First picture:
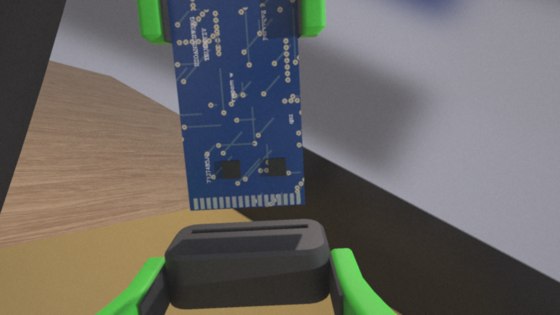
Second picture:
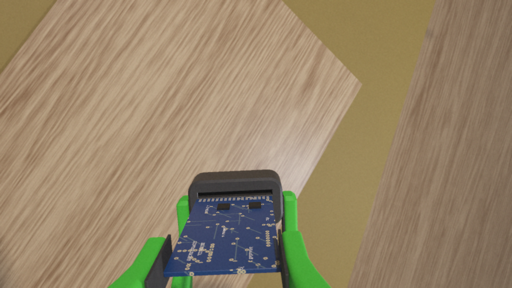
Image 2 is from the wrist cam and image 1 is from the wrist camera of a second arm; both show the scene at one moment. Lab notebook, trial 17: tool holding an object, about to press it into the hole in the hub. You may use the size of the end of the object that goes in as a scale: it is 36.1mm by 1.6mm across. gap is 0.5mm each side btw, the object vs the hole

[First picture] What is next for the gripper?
It's lined up and straight, so guide it straight in.

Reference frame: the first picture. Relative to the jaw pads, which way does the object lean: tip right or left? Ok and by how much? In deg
0°
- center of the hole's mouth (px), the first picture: (249, 228)
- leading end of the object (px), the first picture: (247, 207)
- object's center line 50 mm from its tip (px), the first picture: (235, 42)
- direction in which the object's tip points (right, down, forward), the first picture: [0.06, 0.98, 0.21]
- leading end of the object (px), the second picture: (234, 198)
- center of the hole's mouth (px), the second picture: (235, 193)
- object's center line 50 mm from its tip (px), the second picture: (226, 250)
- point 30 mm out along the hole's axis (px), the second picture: (231, 218)
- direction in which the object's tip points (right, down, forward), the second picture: [0.00, -0.20, 0.98]
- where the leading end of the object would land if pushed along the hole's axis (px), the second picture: (235, 193)
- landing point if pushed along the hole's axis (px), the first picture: (249, 228)
